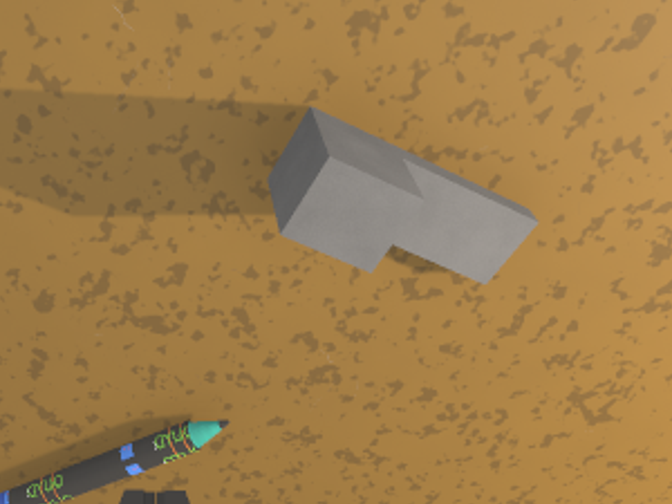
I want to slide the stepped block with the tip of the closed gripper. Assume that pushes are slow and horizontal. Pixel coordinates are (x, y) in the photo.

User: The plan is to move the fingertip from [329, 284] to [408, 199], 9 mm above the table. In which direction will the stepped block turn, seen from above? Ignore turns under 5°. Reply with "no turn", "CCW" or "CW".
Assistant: CCW
